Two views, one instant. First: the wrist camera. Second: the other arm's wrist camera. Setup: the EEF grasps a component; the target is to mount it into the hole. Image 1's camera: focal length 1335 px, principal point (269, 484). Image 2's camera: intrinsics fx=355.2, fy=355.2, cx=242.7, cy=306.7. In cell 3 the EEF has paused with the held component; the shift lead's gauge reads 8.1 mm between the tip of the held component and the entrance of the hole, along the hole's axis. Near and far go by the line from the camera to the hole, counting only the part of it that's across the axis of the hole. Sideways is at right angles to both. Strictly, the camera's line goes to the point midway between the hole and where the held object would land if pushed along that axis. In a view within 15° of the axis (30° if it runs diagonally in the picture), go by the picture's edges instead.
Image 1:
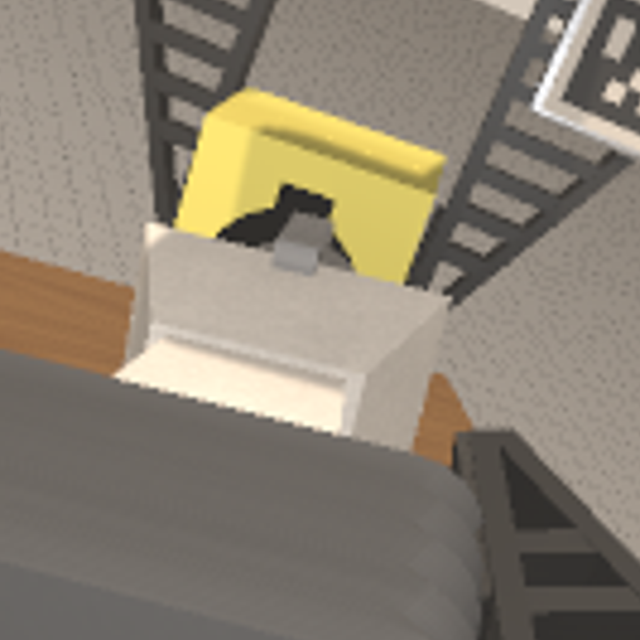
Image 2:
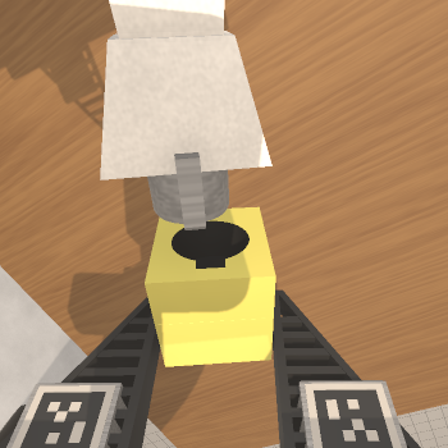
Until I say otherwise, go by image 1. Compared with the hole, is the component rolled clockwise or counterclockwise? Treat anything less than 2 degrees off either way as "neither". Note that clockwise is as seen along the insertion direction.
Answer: Counterclockwise
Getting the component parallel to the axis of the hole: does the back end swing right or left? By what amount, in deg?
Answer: 0 degrees
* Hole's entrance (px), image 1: (277, 289)
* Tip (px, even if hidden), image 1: (295, 312)
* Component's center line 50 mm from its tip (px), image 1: (183, 521)
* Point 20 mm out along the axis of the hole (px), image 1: (242, 345)
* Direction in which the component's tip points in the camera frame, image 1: [0.16, -0.38, 0.91]
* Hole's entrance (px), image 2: (210, 239)
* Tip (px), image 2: (192, 206)
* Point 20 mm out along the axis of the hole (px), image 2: (201, 141)
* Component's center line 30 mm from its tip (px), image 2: (168, 10)
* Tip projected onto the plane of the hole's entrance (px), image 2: (196, 242)
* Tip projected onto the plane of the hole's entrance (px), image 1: (307, 291)
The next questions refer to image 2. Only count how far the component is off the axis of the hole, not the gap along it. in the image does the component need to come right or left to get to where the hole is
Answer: right
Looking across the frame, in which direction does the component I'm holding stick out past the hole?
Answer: To the left.
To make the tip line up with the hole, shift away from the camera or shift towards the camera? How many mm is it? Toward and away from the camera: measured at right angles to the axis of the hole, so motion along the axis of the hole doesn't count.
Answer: Away, 0.7 mm
